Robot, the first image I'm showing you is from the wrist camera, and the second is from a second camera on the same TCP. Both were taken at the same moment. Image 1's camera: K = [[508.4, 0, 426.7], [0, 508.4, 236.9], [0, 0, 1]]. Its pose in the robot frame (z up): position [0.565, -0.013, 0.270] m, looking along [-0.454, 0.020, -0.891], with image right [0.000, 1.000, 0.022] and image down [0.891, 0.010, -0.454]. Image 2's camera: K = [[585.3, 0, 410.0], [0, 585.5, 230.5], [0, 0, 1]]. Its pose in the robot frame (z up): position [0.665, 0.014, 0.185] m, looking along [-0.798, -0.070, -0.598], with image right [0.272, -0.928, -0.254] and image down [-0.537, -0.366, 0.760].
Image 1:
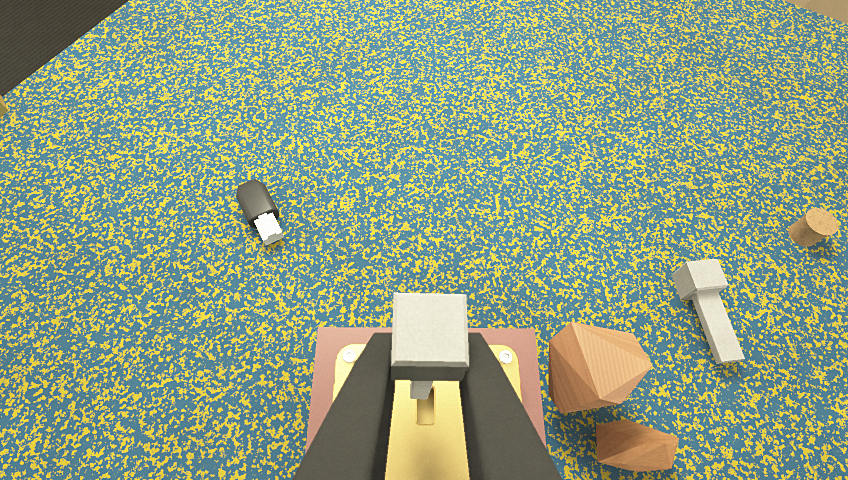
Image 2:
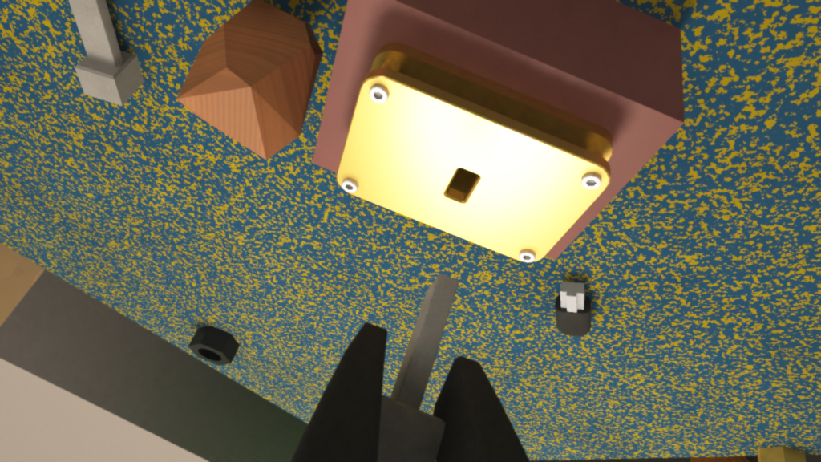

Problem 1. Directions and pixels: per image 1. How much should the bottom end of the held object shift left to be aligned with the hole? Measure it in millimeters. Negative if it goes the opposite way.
-2.9
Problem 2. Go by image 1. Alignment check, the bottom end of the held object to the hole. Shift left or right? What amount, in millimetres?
2.9 mm right
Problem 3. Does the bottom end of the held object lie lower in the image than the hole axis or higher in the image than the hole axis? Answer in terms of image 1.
Higher
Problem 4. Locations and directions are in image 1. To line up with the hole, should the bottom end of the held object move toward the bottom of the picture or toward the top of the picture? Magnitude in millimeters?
2.7 mm down
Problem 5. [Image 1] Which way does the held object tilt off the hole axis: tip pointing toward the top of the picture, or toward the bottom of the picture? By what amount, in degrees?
1.2 degrees down
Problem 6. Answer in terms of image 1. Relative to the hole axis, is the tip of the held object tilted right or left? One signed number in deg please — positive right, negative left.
-2.4
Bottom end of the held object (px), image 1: (419, 379)
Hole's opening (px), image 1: (425, 404)
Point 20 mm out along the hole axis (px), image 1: (426, 395)
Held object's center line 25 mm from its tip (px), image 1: (423, 359)
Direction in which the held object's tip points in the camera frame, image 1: [-0.06, 0.47, 0.88]
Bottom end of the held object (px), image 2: (442, 287)
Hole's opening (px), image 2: (461, 186)
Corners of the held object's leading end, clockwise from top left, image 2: (439, 272), (459, 281), (444, 301), (425, 293)
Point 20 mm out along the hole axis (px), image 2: (447, 236)
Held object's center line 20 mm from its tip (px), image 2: (421, 351)
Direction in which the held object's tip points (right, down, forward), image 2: [0.30, -0.76, 0.58]
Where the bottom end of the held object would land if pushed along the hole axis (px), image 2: (467, 194)
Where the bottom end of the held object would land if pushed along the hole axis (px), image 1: (418, 397)
